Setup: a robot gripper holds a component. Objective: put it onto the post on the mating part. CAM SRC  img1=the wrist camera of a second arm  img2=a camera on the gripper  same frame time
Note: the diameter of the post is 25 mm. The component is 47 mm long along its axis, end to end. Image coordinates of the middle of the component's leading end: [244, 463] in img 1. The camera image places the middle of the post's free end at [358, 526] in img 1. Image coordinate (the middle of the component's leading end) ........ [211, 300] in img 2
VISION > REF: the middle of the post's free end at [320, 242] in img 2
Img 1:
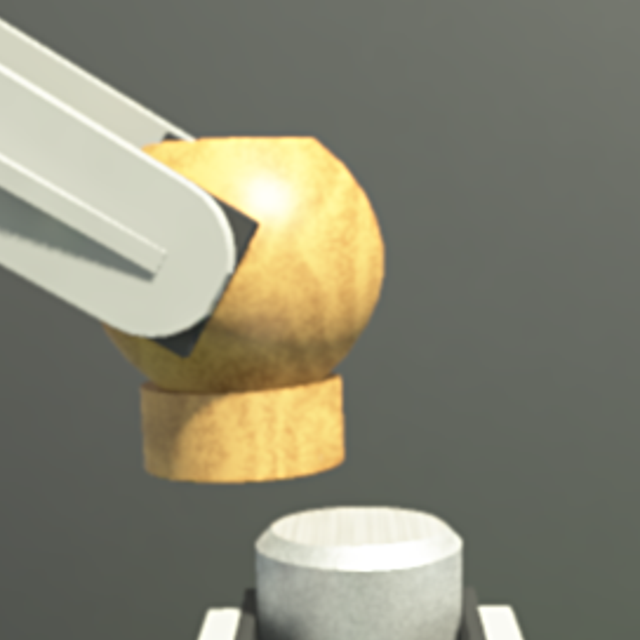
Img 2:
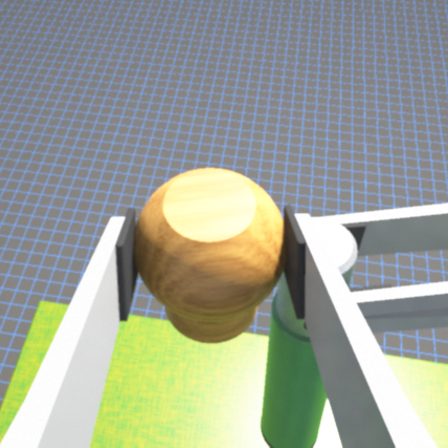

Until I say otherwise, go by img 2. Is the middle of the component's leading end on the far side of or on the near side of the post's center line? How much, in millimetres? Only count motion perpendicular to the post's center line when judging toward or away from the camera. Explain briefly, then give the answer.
Img 2: leading end at [211, 300], post at [320, 242]
Img 1: leading end at [244, 463], post at [358, 526]
Let g be the gap along the axis, d the offset away from img 2's camera, and s the offset to the right in img 2
s ≈ -33.5 mm
In img 2 it looks -24.1 mm out along the axis: 0.62 g + 0.78 d + 0.09 s = -24.1
In img 1 it looks 9.6 mm out along the axis: 0.97 g - 0.06 d - 0.22 s = 9.6
Solving: g = 0.6 mm, d = -27.5 mm
Final answer: 27.5 mm to the near side
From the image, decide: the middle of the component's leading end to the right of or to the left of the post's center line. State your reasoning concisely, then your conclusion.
Leading end at [211, 300], post at [320, 242]
Gap along the axis ≈ 0.5 mm
Pushed straight on, it lands at [211, 301]
Its miss has a component of 104.0 px left
Scale that way ≈ 3.1 px/mm
Offset = 104.0 / 3.1 = 33.5 mm
Final answer: Left
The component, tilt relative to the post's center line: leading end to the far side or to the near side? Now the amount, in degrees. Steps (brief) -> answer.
If it were straight, the component would be seen about 33° from end-on
It's seen about 31° from end-on
Its tail end leans 33 - 31 = 2° to the near side, so its leading end points to the far side
Final answer: 2° to the far side
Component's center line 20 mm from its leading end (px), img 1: [238, 329]
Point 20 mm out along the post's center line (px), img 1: [356, 363]
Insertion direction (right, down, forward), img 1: [0.01, 0.99, 0.16]
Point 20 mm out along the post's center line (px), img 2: [326, 203]
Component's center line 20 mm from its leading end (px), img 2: [210, 263]
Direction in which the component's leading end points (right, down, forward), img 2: [0.04, 0.72, 0.70]
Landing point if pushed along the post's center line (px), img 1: [244, 466]
